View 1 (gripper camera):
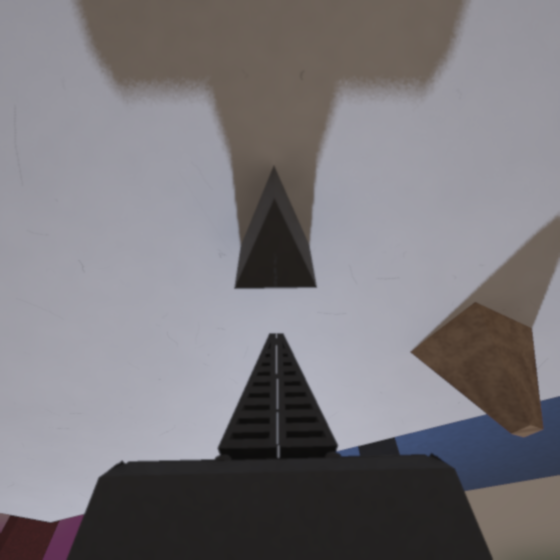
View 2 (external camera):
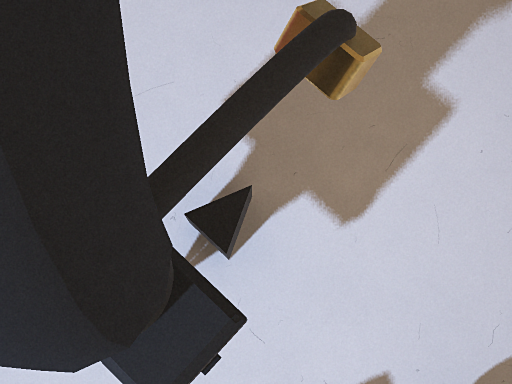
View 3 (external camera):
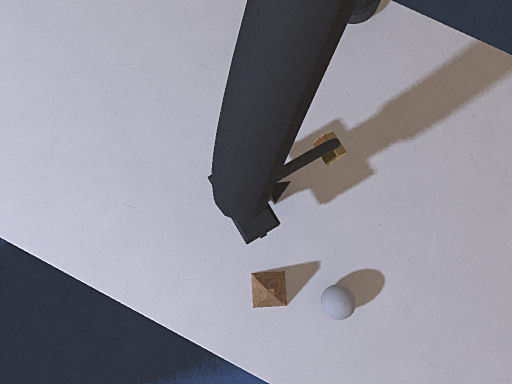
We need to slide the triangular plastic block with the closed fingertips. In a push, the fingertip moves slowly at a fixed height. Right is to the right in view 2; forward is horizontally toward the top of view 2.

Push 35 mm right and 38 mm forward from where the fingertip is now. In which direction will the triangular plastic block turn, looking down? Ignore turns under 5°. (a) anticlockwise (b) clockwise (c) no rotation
c
